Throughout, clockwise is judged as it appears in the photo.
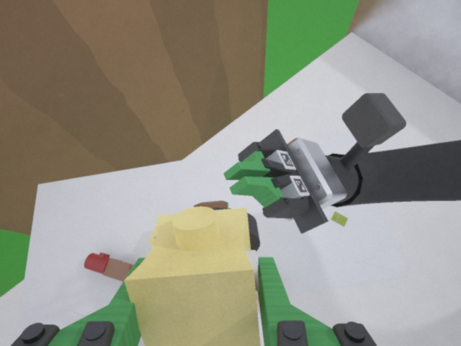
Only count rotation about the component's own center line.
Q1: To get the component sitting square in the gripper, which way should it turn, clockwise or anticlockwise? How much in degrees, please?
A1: clockwise, 6°
